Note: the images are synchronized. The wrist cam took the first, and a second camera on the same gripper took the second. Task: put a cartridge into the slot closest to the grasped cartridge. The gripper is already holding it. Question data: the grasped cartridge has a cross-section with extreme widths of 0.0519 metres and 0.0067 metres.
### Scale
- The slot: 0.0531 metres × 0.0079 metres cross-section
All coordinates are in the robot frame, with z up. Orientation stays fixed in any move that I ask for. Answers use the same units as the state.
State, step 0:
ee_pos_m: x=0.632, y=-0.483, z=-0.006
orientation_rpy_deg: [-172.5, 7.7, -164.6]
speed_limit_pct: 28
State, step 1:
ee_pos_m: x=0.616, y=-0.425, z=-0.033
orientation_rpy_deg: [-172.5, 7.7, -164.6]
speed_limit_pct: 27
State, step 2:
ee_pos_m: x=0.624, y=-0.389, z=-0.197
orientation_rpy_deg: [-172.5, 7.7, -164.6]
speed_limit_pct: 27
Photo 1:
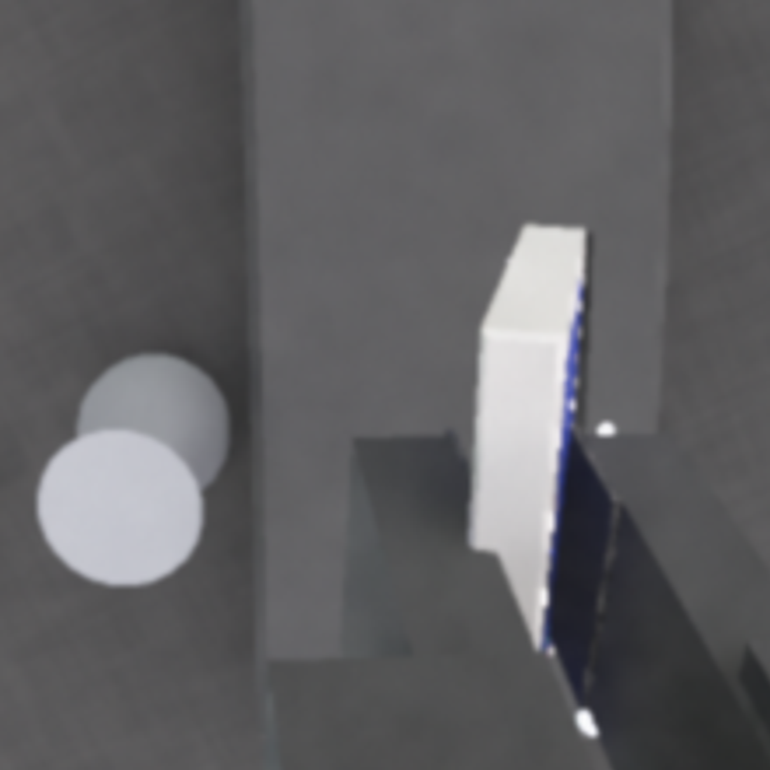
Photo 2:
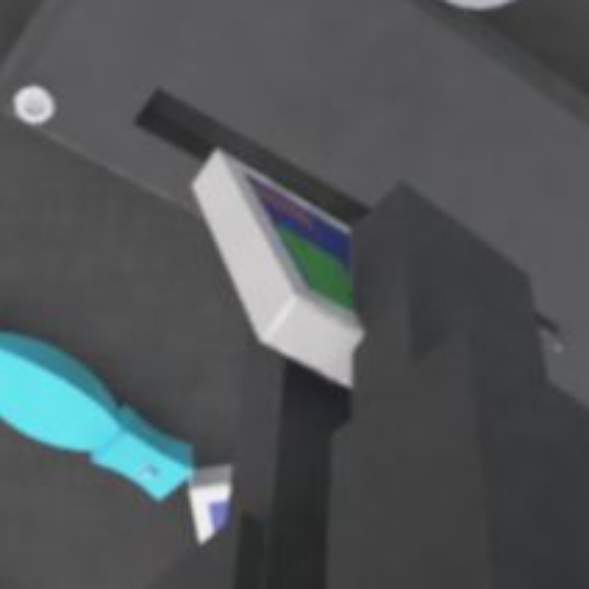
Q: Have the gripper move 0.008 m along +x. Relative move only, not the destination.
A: x=0.008, y=0.000, z=0.000
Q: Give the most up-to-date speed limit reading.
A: 27%
